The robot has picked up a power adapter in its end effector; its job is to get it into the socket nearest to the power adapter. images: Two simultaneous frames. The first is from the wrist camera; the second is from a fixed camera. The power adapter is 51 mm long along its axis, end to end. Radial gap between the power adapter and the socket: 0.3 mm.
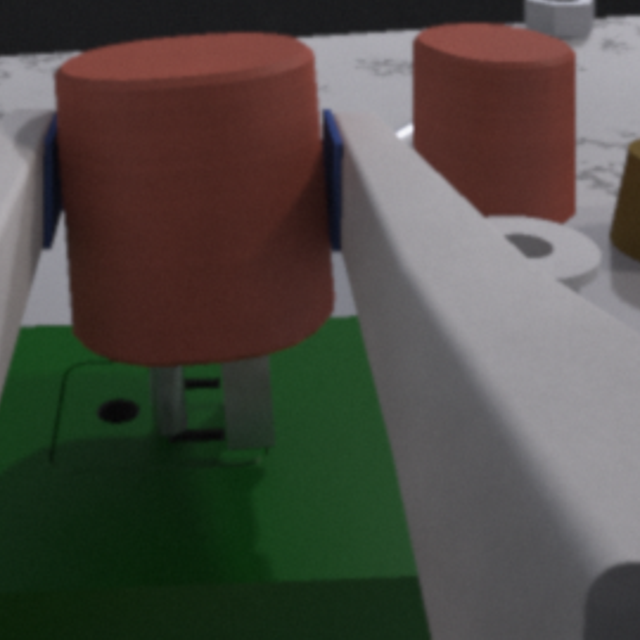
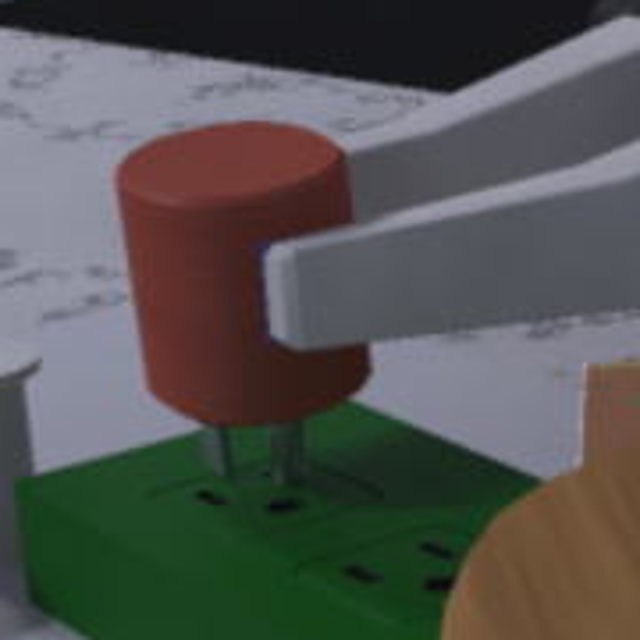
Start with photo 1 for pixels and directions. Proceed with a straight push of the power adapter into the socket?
No. Tilt the power adapter's back end 4 degrees to the right and 4 degrees nearer to the camera, pivoting on its tip. Move the power adapter 0.7 cm to the left and 0.6 cm further from the camera. Then guide it straight in.
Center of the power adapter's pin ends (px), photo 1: [212, 426]
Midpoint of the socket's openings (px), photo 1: [159, 409]
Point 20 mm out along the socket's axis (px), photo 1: [158, 270]
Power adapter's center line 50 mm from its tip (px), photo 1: [184, 60]
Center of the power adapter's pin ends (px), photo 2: [272, 470]
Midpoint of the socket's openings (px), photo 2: [265, 496]
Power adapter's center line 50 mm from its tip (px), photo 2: [229, 163]
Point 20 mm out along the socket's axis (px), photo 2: [252, 369]
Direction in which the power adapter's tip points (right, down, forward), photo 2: [0.09, 0.91, 0.40]
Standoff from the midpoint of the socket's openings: 0.1 cm
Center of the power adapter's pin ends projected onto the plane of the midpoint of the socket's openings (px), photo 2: [273, 475]
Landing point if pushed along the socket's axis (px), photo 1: [212, 431]
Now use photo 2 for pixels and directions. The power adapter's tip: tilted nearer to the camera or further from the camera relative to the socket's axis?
Further
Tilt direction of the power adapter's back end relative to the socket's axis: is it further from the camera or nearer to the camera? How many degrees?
Nearer, 6 degrees
